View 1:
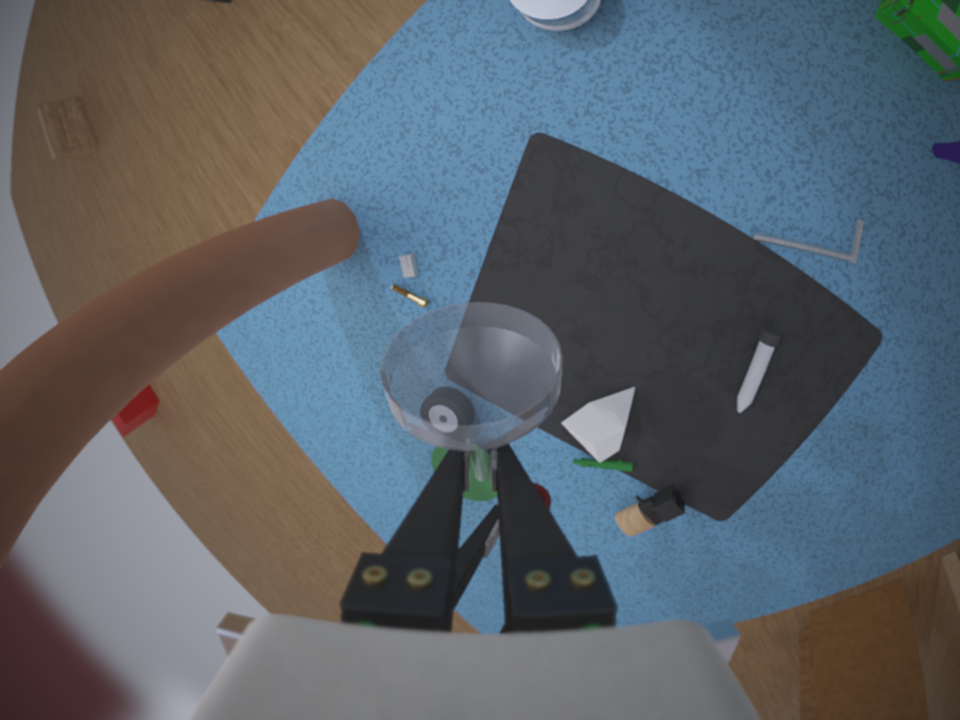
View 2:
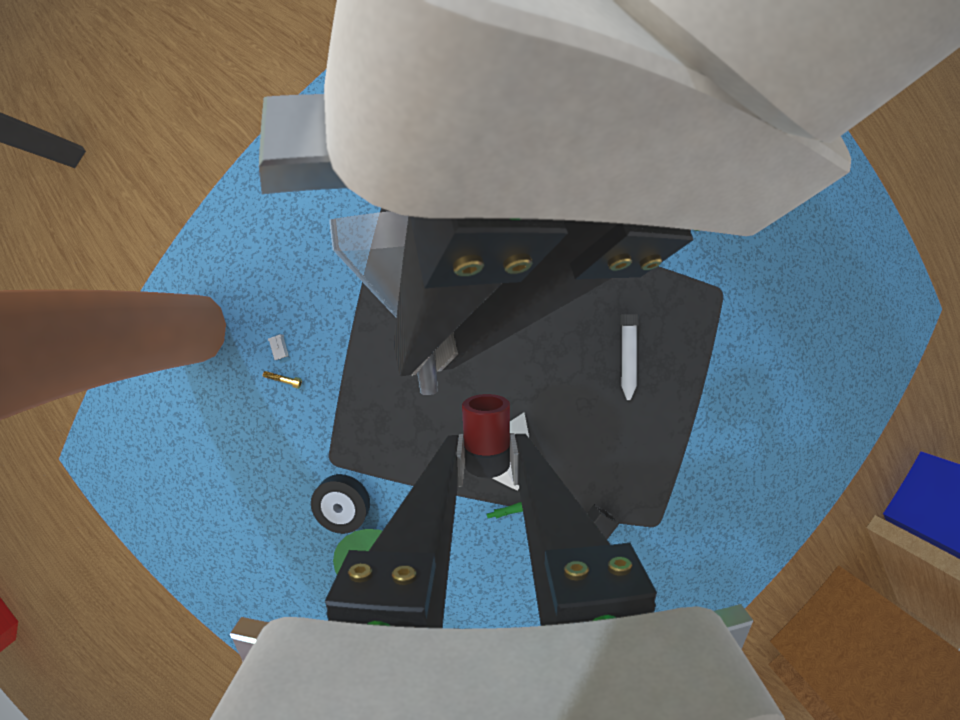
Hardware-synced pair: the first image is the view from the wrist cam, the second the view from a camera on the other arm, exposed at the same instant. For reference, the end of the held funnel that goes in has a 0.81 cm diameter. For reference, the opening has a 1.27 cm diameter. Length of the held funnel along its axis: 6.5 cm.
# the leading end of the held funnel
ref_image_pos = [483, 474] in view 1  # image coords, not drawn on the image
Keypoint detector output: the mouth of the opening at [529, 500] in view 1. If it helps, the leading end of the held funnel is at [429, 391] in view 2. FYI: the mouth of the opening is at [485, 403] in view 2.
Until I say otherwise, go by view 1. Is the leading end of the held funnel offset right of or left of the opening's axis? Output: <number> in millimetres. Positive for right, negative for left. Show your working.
Tip at [483, 474], opening at [529, 500]
Gap along the axis ≈ 4.8 mm
Pushed straight in, it lands at [483, 480]
Its miss has a component of 46.6 px left
Scale that way ≈ 2.45 px/mm
Offset = 46.6 / 2.45 = 19.0 mm
So: -19.0
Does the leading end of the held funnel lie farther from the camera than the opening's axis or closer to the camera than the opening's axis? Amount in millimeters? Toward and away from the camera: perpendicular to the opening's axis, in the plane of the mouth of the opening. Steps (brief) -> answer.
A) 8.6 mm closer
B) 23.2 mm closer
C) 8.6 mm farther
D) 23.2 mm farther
View 1: tip at [483, 474], opening at [529, 500]
View 2: tip at [429, 391], opening at [485, 403]
Let g be the gap along the axis, d the offset away from view 1's camera, and s the offset to the right in view 1
s ≈ -19.0 mm
In view 1 it looks 7.8 mm out along the axis: 0.48 g + 0.87 d + 0.1 s = 7.8
In view 2 it looks 4.8 mm out along the axis: 0.91 g + 0.4 d + 0.15 s = 4.8
Solving: g = 4.6 mm, d = 8.6 mm
So: C
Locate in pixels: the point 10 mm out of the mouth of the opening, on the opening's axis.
[531, 487]
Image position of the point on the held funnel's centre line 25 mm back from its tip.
[479, 438]
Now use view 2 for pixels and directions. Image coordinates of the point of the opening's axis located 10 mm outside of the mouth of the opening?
[485, 378]
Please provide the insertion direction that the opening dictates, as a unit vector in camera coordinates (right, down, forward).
[0.03, 0.94, 0.33]
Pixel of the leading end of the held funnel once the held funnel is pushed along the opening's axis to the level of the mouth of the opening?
[430, 403]
